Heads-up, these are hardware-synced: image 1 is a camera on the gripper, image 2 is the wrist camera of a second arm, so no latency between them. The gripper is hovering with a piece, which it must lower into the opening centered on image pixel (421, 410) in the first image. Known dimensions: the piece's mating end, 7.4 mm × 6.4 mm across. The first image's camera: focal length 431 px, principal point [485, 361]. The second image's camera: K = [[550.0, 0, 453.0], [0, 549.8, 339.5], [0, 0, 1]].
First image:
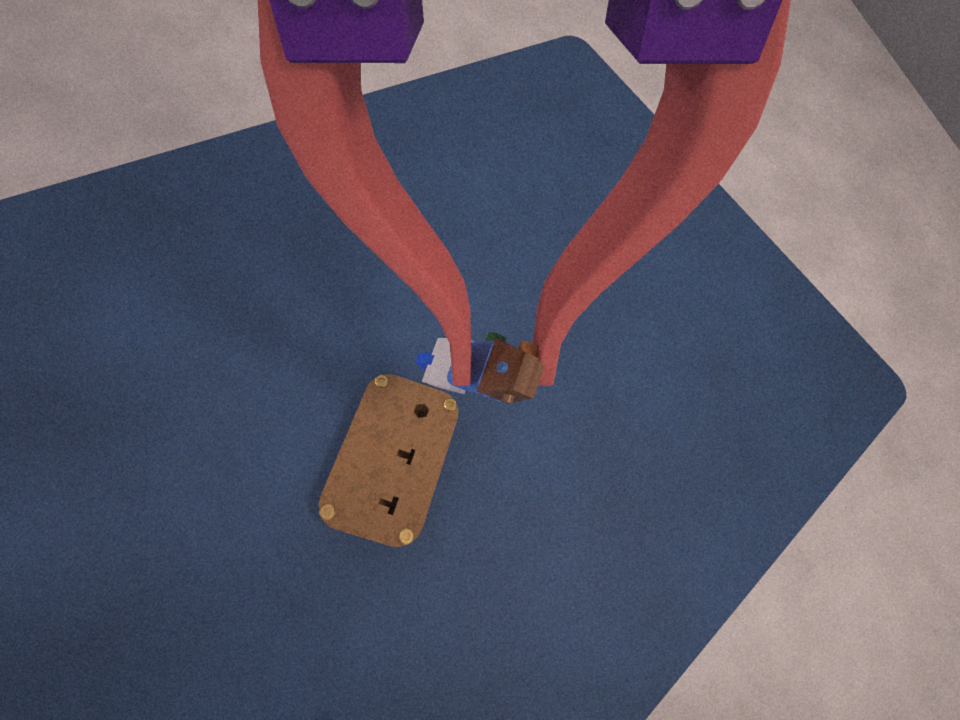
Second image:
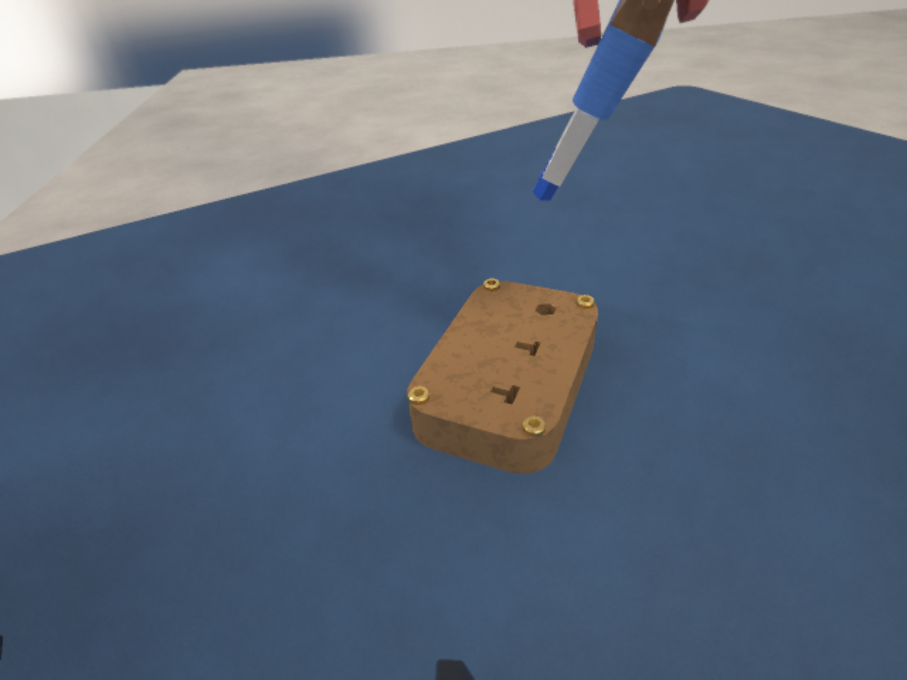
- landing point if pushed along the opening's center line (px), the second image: [538, 290]
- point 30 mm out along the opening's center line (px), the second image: [550, 231]
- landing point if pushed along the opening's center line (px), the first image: [417, 388]
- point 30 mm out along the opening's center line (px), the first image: [426, 392]
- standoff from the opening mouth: 38.0 mm
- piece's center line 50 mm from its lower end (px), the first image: [484, 369]
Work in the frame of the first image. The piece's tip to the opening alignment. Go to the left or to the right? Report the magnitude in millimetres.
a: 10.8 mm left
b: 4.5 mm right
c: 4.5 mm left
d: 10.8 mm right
b
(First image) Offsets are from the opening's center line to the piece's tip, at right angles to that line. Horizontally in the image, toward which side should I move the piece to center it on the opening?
The right.
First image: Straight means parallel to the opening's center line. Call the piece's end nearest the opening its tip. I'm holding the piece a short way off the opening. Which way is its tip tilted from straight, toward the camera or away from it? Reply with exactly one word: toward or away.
away
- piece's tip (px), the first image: [423, 360]
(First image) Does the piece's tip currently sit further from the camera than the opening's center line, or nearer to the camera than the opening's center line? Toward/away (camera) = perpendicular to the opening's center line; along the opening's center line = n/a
further
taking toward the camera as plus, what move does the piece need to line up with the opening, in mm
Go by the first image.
+10.3 mm
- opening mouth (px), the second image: [545, 308]
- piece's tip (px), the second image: [542, 193]
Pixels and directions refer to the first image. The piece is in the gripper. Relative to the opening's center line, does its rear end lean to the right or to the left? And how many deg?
right, 23°
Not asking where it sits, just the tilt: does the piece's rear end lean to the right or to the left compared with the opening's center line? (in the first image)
right
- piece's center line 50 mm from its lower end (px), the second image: [618, 56]
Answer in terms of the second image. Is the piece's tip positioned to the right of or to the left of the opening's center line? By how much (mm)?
left, 2.9 mm
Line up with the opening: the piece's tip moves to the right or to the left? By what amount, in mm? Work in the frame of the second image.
right, 2.9 mm
